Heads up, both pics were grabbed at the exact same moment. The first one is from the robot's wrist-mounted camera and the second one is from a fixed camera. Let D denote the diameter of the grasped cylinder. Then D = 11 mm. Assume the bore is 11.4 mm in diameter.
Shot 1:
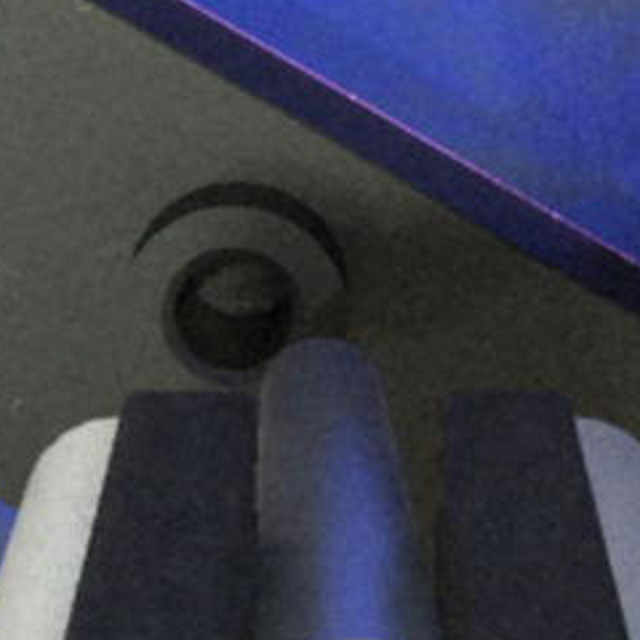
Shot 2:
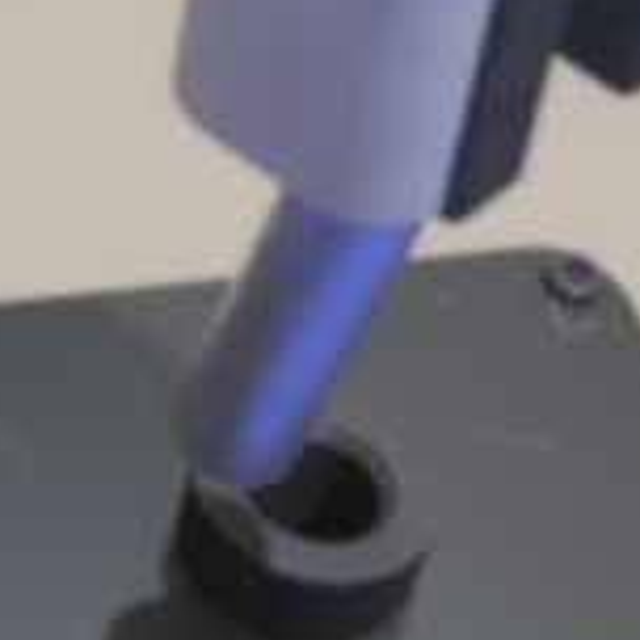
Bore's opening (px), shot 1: (233, 317)
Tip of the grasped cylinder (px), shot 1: (321, 398)
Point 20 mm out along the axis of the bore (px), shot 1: (220, 395)
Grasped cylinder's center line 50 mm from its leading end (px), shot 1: (339, 572)
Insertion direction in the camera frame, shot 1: [0.00, -0.18, 0.98]
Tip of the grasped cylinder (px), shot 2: (234, 430)
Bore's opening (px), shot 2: (318, 481)
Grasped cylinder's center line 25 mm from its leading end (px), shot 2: (328, 251)
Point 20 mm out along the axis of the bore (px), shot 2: (372, 321)
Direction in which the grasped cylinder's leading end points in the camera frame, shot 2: [-0.30, 0.47, 0.83]
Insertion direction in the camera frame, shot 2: [-0.21, 0.58, 0.79]
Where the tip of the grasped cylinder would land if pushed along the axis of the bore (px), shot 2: (214, 497)
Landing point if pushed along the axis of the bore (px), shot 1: (322, 364)
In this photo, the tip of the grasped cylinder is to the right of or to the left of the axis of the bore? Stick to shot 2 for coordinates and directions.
Left
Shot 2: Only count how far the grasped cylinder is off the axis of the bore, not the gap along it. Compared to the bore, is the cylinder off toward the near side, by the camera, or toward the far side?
Toward the near side, 5 mm.
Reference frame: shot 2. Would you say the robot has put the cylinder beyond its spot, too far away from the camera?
No
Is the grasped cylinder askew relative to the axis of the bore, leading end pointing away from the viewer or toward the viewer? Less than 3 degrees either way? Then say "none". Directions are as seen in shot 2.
Away
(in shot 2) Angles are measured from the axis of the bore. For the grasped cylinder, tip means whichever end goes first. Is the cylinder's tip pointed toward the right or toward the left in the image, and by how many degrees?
Toward the left, 7°
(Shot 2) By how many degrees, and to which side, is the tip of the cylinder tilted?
7° to the left
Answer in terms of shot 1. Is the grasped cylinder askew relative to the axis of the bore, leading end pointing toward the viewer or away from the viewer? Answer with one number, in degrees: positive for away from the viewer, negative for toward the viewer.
9
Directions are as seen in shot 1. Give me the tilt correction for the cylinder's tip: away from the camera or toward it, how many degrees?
Toward the camera, 9°
